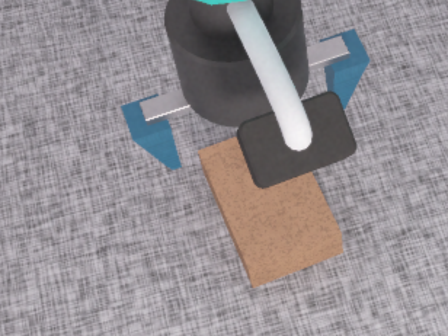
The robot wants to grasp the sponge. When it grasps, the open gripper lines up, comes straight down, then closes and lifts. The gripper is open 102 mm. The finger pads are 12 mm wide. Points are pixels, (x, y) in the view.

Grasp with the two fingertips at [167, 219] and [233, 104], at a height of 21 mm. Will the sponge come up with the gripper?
No.
